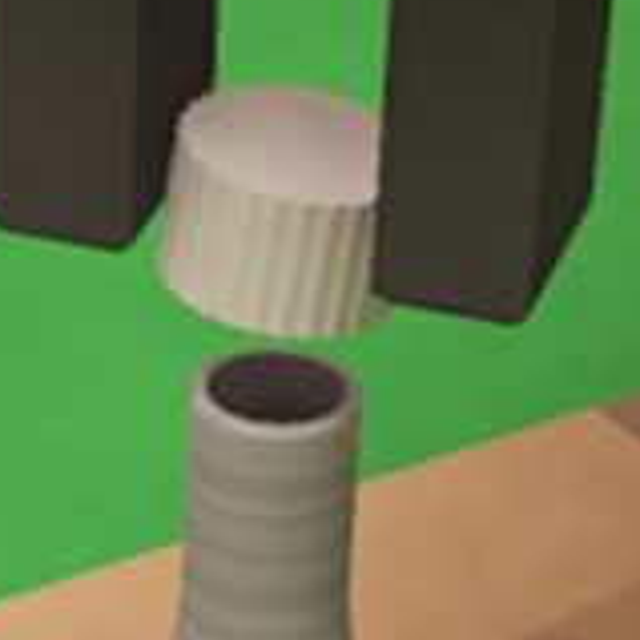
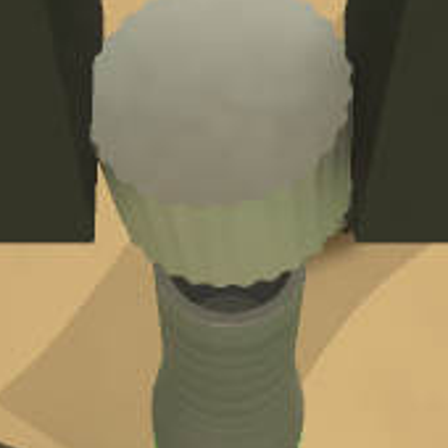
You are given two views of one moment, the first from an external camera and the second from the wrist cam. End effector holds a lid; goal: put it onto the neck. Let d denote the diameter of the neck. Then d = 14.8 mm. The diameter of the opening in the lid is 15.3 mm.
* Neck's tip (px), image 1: (276, 388)
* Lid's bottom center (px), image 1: (277, 275)
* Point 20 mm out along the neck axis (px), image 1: (287, 177)
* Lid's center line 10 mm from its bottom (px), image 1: (298, 168)
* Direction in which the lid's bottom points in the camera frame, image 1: [-0.13, 0.79, 0.60]
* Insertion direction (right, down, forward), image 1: [-0.01, 0.80, 0.60]
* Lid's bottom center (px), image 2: (233, 180)
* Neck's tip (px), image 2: (230, 256)
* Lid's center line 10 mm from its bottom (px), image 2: (219, 108)
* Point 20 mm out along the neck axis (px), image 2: (232, 121)
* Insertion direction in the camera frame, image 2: [0.00, 0.34, 0.94]
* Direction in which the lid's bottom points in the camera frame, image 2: [0.11, 0.30, 0.95]
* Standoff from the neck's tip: 11 mm
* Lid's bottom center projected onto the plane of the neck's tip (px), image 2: (232, 250)
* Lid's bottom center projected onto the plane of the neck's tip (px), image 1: (271, 392)
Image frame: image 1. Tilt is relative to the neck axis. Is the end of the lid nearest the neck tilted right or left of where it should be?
left
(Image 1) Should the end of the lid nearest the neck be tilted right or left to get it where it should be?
right
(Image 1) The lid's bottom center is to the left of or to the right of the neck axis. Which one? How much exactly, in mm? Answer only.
0 mm
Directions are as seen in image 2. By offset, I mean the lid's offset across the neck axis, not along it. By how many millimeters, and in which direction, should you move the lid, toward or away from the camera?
1 mm toward the camera
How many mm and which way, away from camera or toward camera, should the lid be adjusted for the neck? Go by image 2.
1 mm toward the camera.
